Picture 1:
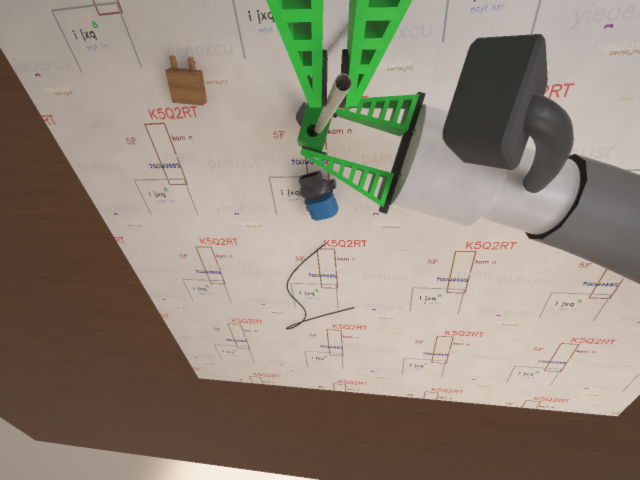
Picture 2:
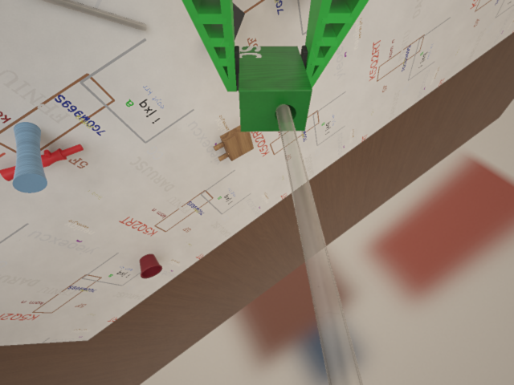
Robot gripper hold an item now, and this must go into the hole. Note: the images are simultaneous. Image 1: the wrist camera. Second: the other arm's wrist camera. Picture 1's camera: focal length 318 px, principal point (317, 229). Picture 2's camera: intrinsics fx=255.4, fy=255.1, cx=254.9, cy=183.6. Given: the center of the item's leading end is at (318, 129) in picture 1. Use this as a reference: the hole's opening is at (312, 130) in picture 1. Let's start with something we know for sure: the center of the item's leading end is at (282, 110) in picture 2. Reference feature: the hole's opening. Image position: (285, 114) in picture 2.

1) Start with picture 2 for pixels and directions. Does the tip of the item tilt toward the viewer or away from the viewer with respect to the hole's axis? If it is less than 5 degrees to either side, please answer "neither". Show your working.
Tip at (282, 110)
50 mm back along its center line: (306, 213)
If it were straight, that would be at (301, 216)
The difference has a component of 2.7 px toward the viewer
At about 2.11 px/mm, that's 2.7 / 2.11 = 1.3 mm
Its rear end leans asin(1.3 / 50) = 1° that way, so its tip points away from the viewer
Answer: neither

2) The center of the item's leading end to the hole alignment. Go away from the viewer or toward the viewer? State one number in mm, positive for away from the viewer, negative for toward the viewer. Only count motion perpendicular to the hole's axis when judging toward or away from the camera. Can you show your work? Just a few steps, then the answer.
Tip at (282, 110), hole at (285, 114)
Gap along the axis ≈ 3.0 mm
Pushed straight in, it lands at (282, 106)
Its miss has a component of 8.4 px toward the viewer
Scale that way ≈ 2.12 px/mm
Offset = 8.4 / 2.12 = 4.0 mm
Answer: 4.0
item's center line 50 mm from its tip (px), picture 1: (324, 118)
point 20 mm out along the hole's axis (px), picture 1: (313, 126)
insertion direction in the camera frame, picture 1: [-0.03, -0.17, 0.99]
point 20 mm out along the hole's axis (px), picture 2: (291, 145)
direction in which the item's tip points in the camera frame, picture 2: [-0.05, -0.73, 0.68]
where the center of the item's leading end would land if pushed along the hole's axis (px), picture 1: (318, 129)

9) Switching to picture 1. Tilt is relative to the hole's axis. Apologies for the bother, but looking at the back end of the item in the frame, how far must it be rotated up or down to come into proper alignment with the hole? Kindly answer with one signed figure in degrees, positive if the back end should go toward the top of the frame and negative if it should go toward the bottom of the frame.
+2°

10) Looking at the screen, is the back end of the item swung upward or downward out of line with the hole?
downward
